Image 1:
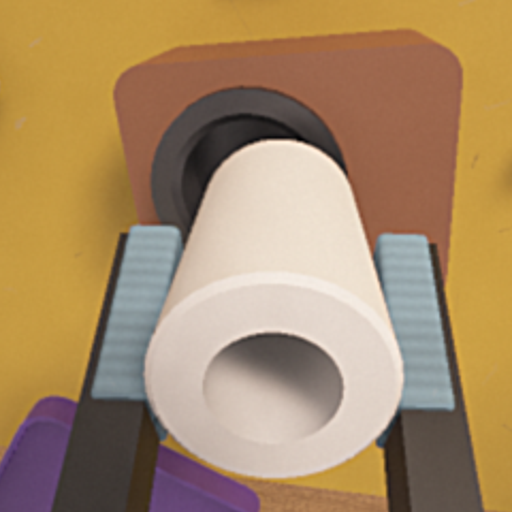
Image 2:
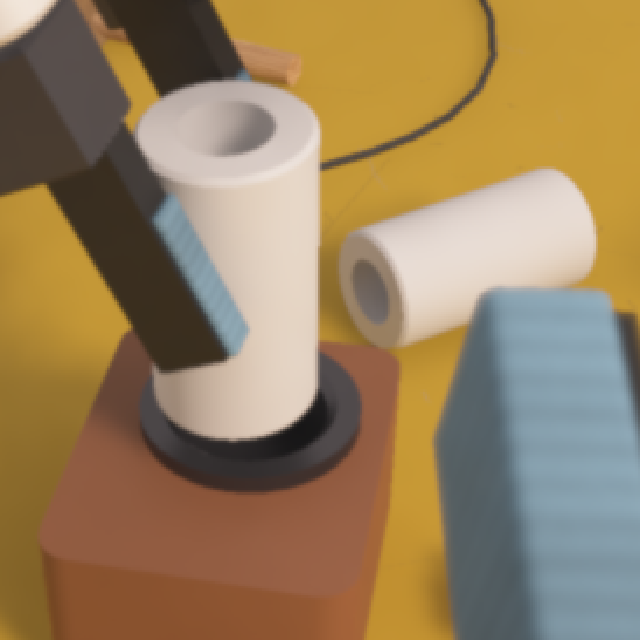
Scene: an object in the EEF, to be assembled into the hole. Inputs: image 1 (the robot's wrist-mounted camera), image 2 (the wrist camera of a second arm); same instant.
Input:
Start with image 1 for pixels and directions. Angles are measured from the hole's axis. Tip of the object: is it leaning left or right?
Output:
Left.
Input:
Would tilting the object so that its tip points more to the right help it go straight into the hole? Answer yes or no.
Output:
yes
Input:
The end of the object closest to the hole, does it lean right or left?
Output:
It leans left.
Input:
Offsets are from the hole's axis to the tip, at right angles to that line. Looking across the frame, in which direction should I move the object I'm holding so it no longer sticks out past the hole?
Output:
To the left.
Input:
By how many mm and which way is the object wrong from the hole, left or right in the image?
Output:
8.4 mm right
